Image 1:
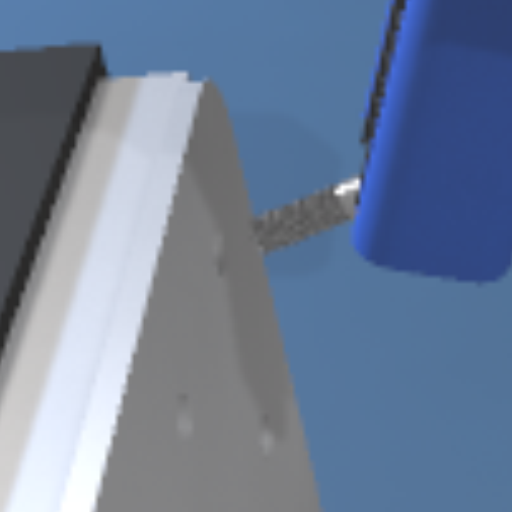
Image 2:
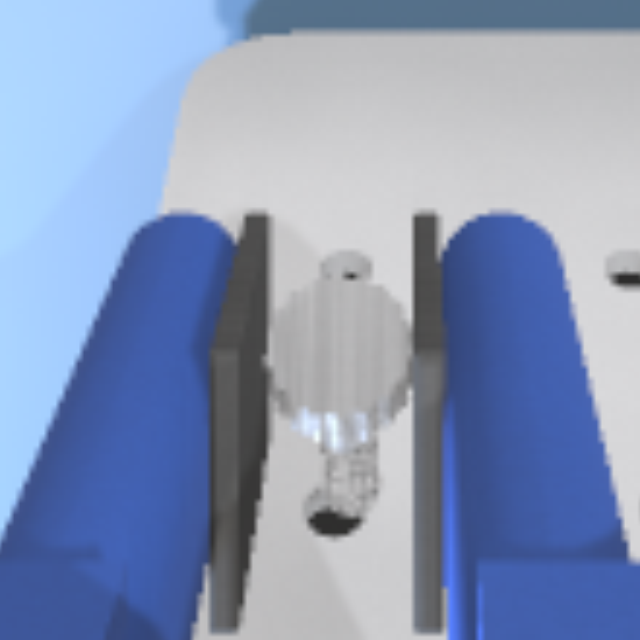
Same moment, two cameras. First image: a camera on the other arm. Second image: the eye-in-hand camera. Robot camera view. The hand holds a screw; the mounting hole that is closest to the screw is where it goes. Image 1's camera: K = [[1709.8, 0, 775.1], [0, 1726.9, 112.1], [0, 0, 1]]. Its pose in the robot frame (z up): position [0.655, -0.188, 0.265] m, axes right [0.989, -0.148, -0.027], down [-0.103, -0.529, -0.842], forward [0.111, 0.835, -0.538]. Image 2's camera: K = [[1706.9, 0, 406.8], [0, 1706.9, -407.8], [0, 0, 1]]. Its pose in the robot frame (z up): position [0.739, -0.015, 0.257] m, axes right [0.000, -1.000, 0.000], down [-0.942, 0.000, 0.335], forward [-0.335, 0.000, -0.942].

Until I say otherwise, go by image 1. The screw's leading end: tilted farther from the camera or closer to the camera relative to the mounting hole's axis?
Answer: Farther
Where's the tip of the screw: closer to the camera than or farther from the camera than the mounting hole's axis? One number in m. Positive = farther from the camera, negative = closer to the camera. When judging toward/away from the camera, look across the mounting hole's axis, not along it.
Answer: -0.0031
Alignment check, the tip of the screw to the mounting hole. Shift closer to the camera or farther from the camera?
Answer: Farther
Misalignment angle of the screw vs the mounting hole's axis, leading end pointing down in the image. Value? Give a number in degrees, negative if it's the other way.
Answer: 15.4
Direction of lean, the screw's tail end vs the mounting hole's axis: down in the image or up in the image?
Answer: Up
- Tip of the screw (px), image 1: (258, 236)
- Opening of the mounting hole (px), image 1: (219, 251)
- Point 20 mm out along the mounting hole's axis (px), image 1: (382, 233)
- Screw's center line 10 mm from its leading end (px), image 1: (333, 206)
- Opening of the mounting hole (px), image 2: (334, 509)
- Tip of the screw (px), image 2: (352, 489)
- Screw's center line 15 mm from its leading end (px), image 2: (344, 403)
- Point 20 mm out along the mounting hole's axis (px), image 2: (331, 334)
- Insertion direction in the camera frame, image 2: [0.00, 0.94, 0.34]
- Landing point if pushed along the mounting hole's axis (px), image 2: (353, 535)
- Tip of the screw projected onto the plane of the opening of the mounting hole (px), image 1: (212, 241)
